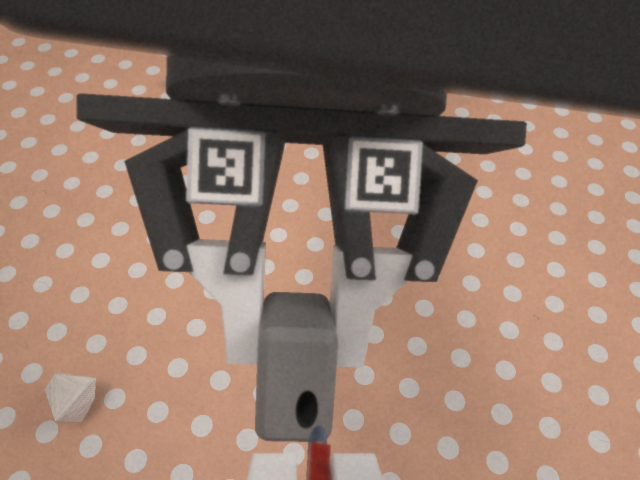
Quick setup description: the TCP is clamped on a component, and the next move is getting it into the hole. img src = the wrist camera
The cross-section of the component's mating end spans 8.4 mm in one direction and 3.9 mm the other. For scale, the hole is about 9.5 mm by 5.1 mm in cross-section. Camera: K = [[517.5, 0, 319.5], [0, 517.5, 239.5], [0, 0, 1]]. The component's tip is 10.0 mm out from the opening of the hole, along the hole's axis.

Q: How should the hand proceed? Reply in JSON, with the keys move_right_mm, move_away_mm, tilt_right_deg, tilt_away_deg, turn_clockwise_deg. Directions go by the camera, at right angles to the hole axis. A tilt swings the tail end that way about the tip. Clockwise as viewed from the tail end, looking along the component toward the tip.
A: {"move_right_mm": -1.8, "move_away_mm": -2.1, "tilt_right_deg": 3, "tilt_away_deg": 5, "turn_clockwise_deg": -3}
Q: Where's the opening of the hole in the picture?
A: x=306, y=409
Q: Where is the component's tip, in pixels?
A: x=317, y=443
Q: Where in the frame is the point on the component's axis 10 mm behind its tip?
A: x=317, y=471
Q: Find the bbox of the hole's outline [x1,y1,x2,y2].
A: [295, 390, 318, 428]
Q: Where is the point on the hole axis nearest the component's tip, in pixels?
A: x=308, y=435
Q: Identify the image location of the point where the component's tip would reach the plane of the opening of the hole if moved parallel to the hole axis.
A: x=315, y=417
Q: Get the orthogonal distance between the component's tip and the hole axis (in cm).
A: 0.27
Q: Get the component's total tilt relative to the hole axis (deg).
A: 6
